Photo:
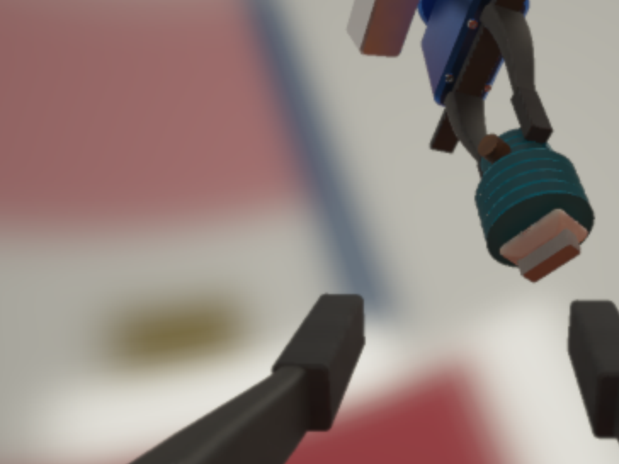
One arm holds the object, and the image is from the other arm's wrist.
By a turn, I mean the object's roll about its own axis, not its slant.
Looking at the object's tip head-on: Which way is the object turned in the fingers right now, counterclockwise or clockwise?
Clockwise
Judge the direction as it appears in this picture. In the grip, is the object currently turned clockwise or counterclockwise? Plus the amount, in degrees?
27° clockwise
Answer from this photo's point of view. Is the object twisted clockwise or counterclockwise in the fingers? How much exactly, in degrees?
27° clockwise
